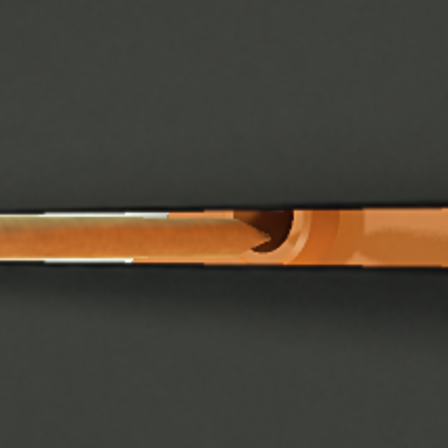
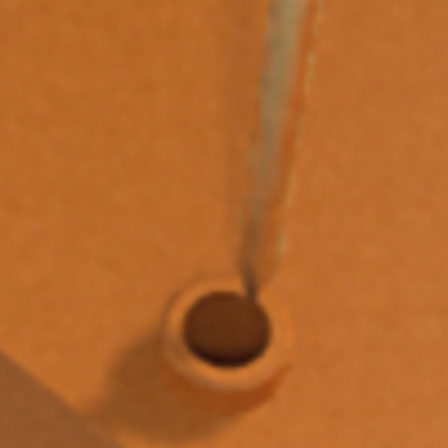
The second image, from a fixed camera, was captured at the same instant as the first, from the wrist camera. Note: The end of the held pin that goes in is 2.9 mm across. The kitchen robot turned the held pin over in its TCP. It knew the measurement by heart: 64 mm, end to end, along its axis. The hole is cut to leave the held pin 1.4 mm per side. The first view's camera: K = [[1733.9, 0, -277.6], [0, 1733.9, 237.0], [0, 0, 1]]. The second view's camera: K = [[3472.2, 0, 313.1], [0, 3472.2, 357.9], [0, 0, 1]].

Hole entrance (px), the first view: (263, 215)
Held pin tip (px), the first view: (268, 237)
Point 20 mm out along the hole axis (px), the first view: (71, 213)
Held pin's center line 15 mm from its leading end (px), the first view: (134, 237)
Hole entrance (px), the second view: (226, 329)
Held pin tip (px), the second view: (252, 299)
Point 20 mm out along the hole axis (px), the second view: (253, 158)
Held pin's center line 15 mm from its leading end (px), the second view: (272, 161)
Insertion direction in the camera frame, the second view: [-0.10, 0.49, 0.87]
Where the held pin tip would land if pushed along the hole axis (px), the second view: (250, 308)
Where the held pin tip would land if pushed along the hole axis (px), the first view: (278, 237)

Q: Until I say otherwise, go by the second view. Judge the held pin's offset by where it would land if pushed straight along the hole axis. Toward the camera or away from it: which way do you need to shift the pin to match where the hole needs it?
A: Toward

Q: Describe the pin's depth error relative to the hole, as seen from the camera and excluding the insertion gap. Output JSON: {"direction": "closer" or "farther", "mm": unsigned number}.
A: {"direction": "farther", "mm": 1.8}

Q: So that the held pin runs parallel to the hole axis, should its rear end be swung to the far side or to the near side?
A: Near side

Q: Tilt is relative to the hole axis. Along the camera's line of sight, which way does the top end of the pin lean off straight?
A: Away from the camera
